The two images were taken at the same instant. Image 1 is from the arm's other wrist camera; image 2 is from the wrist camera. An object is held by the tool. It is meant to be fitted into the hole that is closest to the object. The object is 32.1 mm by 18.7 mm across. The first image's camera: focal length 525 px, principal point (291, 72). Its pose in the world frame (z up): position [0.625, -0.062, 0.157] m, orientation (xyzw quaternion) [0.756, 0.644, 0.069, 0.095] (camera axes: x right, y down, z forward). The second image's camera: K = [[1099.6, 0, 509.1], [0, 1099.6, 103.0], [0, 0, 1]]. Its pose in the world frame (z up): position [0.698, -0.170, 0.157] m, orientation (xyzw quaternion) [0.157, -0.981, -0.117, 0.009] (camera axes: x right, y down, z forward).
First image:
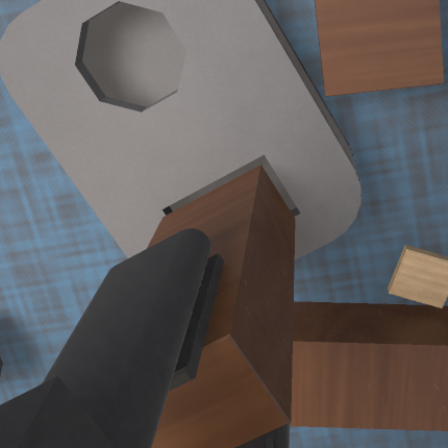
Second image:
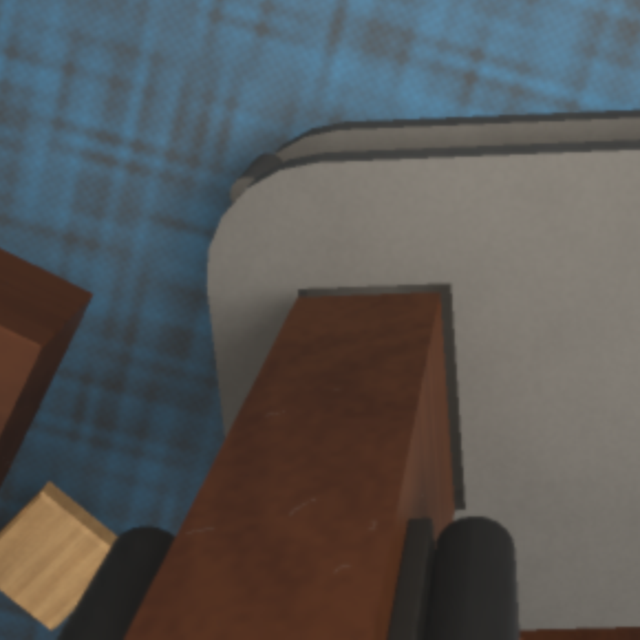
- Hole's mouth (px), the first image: (231, 211)
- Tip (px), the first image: (229, 217)
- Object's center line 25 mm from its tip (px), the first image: (214, 270)
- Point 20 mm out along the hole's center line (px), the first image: (220, 251)
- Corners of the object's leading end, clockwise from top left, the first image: (163, 216), (261, 163), (295, 218), (198, 268)
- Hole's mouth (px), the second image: (383, 402)
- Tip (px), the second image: (377, 405)
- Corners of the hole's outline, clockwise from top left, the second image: (297, 288), (451, 283), (465, 510), (319, 514)
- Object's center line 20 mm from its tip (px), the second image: (354, 491)
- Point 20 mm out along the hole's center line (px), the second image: (361, 486)
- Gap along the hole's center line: 2.0 mm
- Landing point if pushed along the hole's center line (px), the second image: (380, 397)
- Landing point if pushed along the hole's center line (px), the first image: (230, 213)

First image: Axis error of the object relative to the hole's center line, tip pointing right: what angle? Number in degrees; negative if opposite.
0

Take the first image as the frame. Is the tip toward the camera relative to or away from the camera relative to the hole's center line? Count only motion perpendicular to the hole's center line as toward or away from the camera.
Away

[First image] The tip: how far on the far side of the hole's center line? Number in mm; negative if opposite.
0.8
